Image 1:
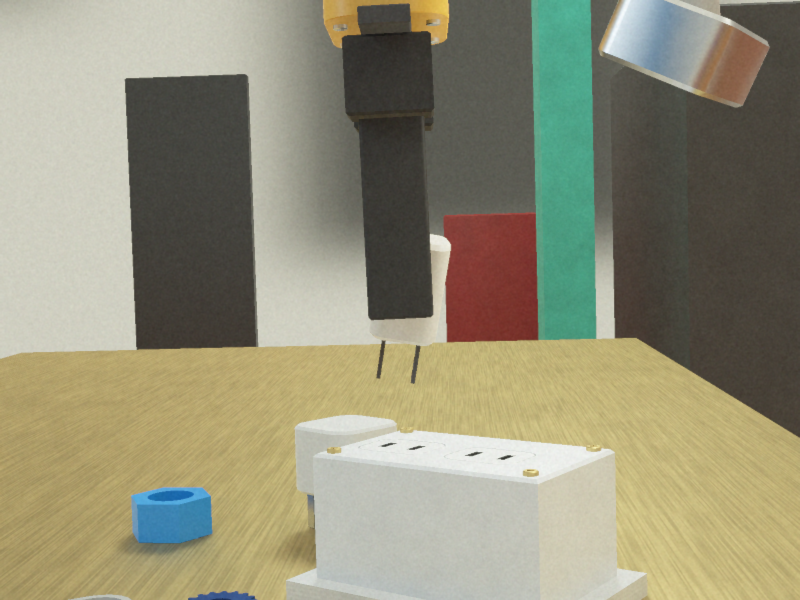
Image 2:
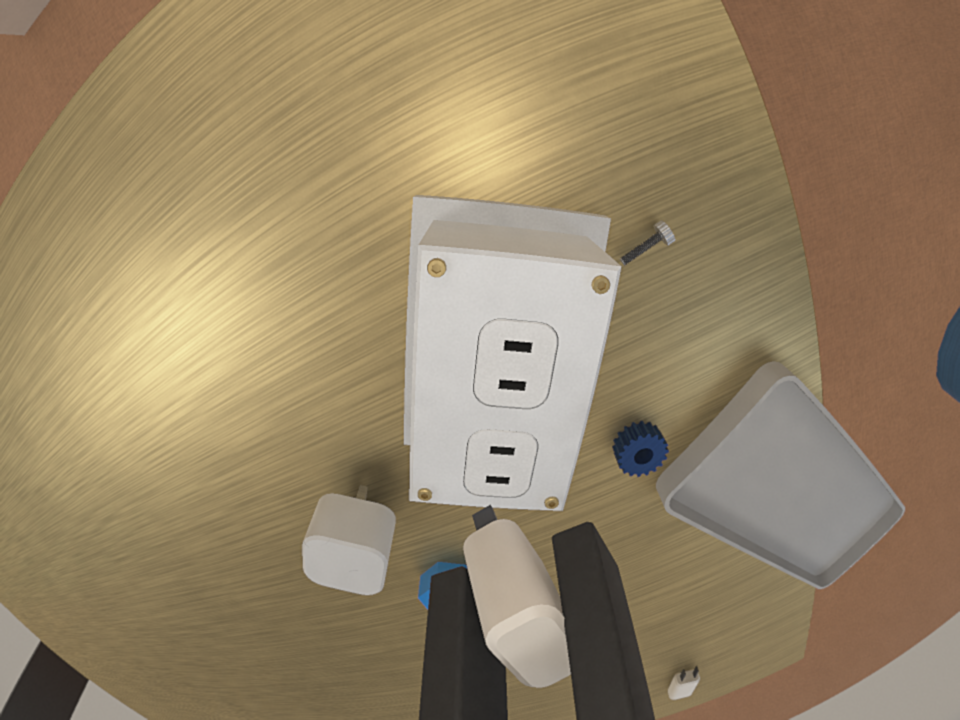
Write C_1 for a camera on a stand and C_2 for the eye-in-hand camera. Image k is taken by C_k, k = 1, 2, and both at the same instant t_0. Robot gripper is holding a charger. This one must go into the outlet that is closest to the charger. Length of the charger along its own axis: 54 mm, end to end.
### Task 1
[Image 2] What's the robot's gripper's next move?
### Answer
Tilt the charger's rear end 10° left and 16° to the far side, pivoting on its leading end. Roll it 34° clockwise, as seen from its rear end. Move the charger 3.1 mm right and 3.4 mm to the near side. Then guide it straight in.
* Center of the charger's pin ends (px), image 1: (395, 378)
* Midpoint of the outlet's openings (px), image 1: (401, 446)
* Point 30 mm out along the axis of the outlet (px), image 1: (399, 364)
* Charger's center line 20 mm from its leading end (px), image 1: (403, 327)
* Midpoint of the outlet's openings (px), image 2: (499, 465)
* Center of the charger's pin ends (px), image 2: (492, 526)
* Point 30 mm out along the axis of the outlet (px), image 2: (503, 531)
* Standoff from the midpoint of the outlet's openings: 24.5 mm
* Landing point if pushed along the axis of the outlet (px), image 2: (491, 473)
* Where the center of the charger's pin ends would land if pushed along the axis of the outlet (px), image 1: (397, 444)
